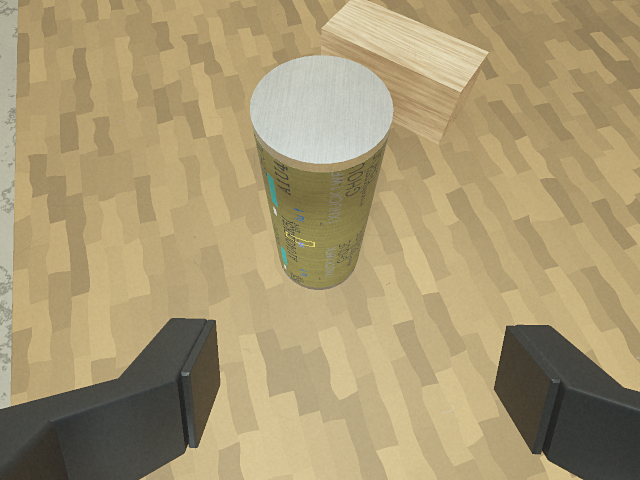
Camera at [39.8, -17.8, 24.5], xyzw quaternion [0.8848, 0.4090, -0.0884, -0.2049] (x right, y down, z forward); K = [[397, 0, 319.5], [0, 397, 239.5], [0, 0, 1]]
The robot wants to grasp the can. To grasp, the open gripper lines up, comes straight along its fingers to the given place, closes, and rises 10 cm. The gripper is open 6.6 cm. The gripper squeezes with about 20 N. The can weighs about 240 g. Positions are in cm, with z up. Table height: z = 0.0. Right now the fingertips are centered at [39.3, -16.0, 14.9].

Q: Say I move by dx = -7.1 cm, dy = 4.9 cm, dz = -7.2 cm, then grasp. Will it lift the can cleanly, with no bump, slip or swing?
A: Yes

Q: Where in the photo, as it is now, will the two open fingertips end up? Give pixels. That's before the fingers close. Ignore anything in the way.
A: [252, 200] and [386, 203]

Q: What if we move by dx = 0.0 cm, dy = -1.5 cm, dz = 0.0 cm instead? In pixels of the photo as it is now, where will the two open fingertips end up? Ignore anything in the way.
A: [162, 397] and [456, 402]

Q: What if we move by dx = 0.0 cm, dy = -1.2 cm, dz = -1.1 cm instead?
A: [187, 392] and [449, 397]

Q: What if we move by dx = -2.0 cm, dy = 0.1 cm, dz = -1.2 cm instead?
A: [189, 302] and [424, 307]

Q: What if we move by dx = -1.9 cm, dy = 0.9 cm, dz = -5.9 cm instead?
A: [244, 325] and [411, 328]

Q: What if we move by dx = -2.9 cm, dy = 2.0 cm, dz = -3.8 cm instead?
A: [243, 271] and [426, 275]
